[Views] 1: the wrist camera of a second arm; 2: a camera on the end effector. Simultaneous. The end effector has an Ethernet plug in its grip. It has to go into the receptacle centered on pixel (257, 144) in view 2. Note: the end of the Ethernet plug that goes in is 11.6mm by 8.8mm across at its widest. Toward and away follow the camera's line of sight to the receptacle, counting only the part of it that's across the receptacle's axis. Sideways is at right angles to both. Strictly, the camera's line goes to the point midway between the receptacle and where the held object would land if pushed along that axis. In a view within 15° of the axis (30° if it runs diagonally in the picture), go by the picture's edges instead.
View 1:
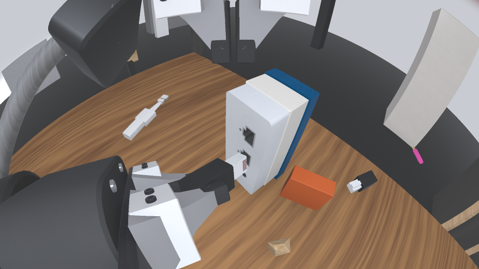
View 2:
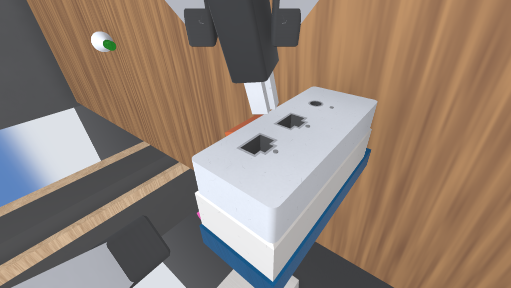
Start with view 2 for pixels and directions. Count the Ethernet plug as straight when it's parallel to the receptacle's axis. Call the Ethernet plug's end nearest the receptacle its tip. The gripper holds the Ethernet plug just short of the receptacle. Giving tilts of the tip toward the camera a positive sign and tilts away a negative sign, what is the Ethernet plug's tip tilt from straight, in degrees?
-7°

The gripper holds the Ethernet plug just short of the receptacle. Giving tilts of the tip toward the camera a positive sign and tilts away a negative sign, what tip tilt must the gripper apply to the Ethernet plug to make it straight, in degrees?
+7°

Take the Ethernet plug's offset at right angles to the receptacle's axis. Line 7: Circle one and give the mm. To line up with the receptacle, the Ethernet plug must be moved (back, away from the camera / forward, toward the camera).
Forward, toward the camera, 13.1 mm

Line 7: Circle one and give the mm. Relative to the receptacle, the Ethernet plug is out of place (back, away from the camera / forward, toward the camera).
Back, away from the camera, 13.1 mm

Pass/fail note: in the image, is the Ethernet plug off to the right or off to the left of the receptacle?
Off to the right

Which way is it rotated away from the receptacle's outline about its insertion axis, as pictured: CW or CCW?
CCW

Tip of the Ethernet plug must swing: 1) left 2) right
1

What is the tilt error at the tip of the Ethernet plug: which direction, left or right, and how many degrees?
Right, 11°

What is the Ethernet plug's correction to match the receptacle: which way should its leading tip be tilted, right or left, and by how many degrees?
Left, 11 degrees
